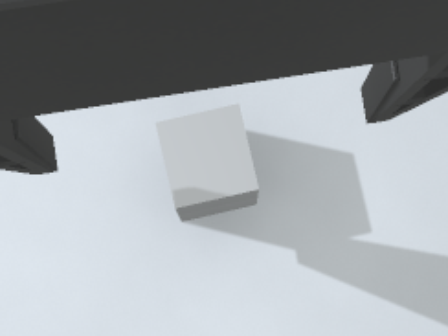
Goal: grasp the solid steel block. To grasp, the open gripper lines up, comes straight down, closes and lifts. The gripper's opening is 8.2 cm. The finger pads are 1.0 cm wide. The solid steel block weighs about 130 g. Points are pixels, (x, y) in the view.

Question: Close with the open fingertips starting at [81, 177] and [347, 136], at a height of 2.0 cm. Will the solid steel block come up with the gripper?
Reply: Yes.
